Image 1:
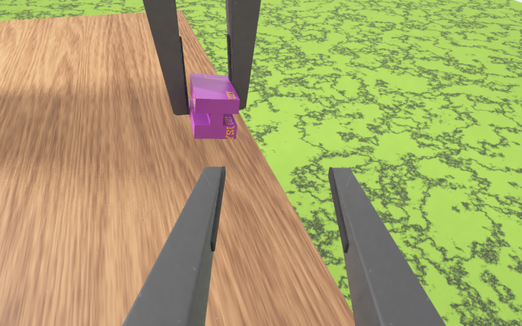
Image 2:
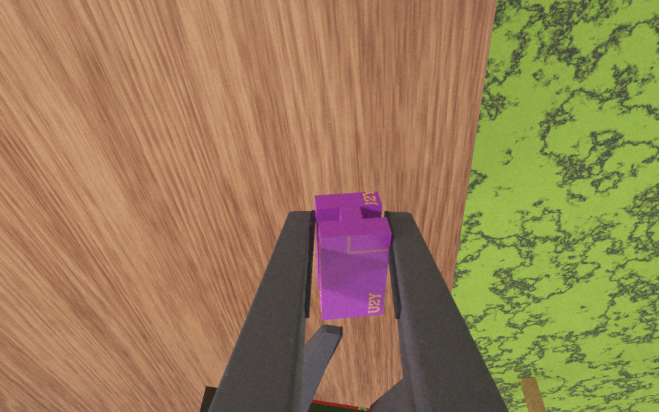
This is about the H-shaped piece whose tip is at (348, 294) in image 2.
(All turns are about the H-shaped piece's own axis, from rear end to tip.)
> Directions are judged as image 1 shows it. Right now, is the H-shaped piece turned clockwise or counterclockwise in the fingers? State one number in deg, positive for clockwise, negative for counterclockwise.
7
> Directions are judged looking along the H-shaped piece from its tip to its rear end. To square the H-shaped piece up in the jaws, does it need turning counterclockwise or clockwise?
Counterclockwise
